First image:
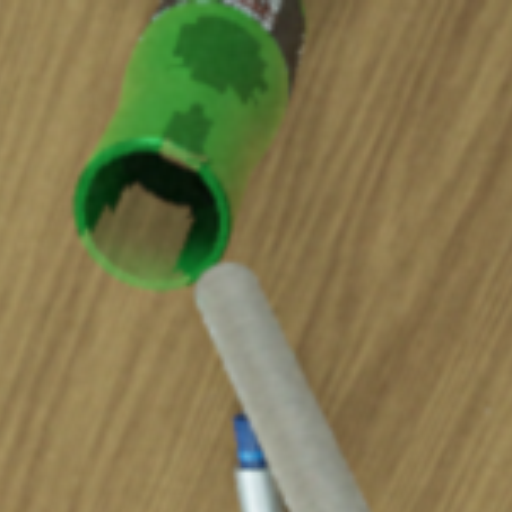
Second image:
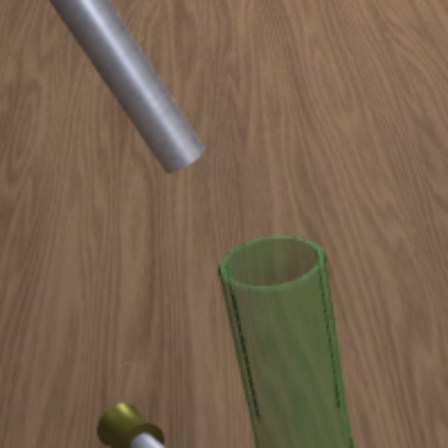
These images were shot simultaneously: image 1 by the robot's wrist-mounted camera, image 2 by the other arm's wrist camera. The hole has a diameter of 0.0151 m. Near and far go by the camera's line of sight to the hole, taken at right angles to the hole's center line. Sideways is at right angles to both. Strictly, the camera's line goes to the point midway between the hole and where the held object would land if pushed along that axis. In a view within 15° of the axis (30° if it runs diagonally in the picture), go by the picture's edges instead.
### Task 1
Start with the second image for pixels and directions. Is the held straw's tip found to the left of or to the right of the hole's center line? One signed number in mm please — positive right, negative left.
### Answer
-10

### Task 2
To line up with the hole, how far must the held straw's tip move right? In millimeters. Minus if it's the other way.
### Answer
10

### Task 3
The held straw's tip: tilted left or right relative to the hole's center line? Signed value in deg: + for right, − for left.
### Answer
21.4

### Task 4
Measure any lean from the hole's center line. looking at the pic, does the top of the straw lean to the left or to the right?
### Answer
left

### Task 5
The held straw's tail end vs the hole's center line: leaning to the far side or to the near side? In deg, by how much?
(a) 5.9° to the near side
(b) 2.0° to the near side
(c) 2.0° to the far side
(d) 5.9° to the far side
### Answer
d

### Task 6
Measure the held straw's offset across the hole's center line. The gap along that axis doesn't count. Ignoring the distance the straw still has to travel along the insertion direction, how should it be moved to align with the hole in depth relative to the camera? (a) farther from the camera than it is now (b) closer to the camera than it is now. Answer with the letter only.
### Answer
a

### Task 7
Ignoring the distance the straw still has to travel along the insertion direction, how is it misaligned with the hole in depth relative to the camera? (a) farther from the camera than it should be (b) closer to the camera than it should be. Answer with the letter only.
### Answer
b

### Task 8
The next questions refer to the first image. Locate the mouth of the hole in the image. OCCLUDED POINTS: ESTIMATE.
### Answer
(152, 216)

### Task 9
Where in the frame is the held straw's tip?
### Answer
(227, 291)

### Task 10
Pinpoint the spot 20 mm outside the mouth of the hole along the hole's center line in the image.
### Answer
(129, 269)

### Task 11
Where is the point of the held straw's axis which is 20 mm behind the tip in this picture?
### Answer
(274, 393)

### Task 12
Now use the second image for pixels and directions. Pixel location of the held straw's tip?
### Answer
(184, 159)

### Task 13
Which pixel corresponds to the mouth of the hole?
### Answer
(272, 261)

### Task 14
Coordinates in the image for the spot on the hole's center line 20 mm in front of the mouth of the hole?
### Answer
(251, 144)

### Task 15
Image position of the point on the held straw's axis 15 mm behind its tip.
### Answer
(124, 68)

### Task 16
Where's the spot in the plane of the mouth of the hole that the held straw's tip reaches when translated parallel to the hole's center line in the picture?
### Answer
(211, 277)

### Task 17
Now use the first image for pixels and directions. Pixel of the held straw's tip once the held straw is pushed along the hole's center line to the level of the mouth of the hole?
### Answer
(243, 237)

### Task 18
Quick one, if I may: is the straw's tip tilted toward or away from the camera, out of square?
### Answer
Toward

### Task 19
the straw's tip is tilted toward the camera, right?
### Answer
yes
